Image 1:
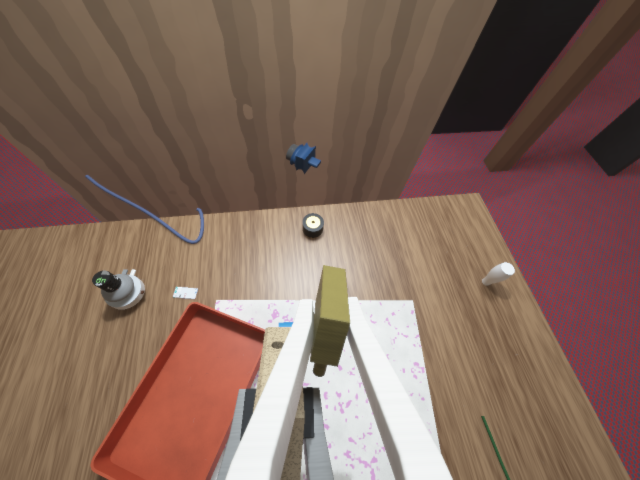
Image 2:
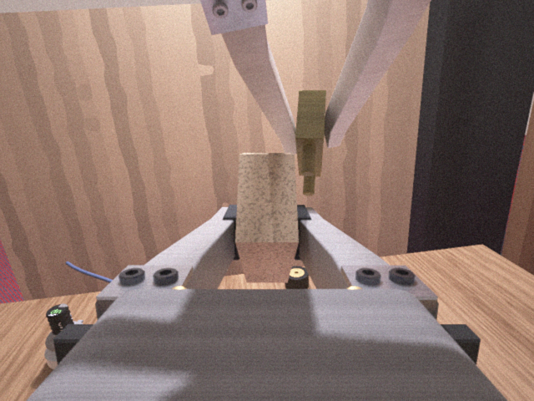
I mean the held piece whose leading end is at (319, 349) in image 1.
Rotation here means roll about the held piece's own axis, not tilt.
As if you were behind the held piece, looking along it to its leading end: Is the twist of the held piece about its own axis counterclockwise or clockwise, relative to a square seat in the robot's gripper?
Clockwise

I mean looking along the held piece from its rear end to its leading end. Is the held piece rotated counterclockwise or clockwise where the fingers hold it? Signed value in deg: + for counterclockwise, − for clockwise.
-2

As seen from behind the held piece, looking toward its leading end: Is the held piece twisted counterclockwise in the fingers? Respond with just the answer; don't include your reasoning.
No
